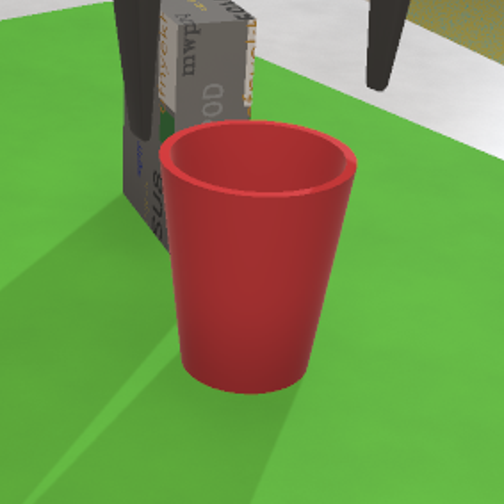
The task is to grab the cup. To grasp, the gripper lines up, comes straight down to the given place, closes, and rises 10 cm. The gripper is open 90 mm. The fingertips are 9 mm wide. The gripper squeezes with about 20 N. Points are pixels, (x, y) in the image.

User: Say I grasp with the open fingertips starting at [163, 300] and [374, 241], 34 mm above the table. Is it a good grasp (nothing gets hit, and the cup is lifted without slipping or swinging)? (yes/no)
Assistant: yes
